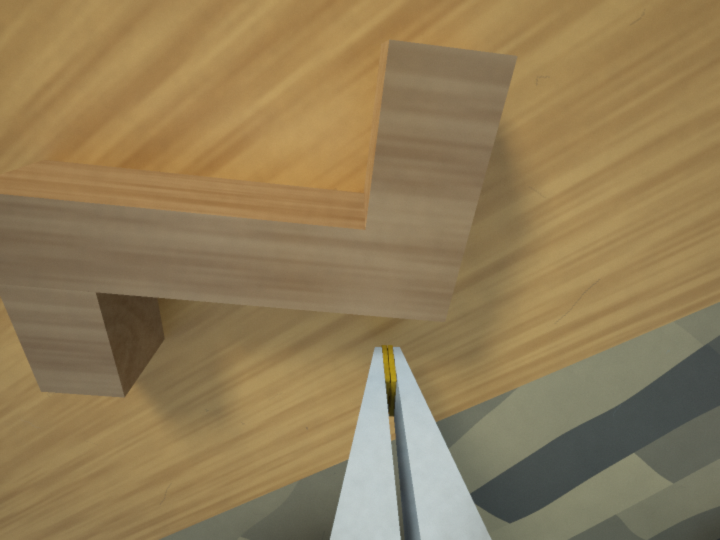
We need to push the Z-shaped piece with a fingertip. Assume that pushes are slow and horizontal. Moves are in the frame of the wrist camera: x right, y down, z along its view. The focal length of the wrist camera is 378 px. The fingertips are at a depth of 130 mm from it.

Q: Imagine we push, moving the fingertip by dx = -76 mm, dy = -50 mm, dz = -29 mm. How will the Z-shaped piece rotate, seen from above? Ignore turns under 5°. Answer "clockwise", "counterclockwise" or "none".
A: clockwise

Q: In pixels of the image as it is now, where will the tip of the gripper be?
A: (110, 201)

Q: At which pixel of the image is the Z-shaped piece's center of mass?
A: (239, 238)
